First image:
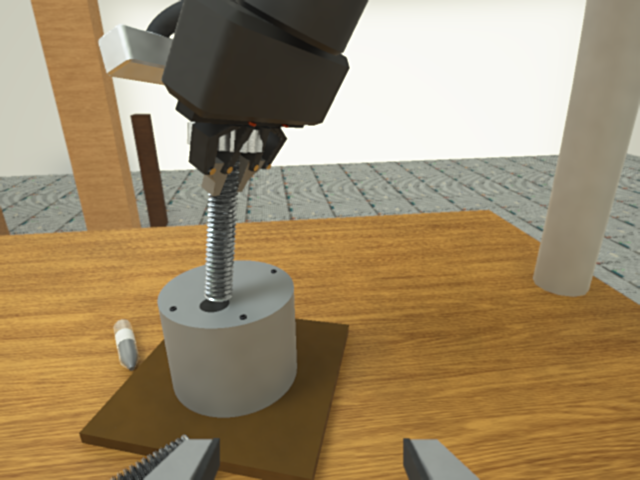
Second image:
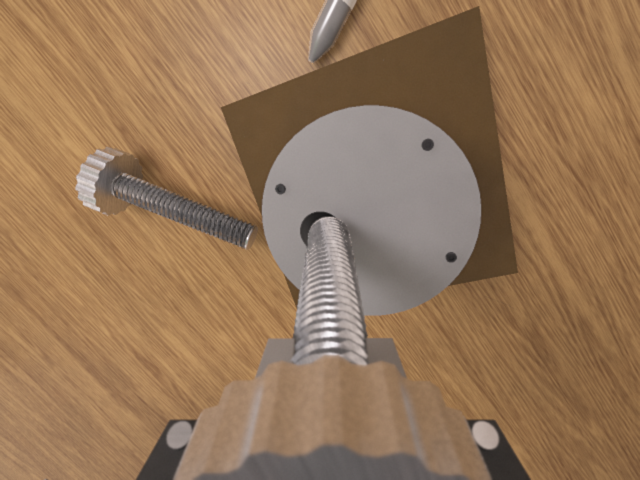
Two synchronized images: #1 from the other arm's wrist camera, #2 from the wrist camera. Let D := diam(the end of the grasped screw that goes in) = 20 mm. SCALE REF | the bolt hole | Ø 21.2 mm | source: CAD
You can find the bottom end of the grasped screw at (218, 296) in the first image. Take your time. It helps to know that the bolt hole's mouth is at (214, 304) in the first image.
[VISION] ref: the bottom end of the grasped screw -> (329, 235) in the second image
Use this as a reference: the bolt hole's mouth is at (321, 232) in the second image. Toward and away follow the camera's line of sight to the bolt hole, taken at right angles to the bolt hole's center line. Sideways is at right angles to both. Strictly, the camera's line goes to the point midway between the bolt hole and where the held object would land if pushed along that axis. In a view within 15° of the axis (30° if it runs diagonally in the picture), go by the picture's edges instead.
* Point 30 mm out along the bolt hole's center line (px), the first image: (209, 266)
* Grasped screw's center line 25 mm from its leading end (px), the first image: (219, 263)
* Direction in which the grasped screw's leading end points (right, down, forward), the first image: [-0.11, 0.95, 0.29]
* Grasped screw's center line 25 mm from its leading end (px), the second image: (329, 259)
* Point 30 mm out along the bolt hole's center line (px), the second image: (308, 255)
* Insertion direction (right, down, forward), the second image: [0.17, -0.34, 0.92]
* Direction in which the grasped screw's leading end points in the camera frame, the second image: [0.01, -0.40, 0.92]
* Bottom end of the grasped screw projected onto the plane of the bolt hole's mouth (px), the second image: (330, 233)
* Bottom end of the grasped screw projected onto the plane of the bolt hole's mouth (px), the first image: (218, 301)
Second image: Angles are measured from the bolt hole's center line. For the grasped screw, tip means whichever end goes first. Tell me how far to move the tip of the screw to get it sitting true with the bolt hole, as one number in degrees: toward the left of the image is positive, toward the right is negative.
-9°
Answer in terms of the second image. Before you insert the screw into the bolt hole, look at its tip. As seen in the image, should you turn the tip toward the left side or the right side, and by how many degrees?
The right side, 9 degrees
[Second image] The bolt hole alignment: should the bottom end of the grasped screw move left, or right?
Left
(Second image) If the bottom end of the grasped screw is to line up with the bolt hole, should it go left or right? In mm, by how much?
Left, 4.1 mm
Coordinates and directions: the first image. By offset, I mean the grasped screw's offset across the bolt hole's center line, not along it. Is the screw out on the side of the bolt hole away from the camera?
Yes
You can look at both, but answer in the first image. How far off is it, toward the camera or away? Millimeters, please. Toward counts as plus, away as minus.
-3.2 mm
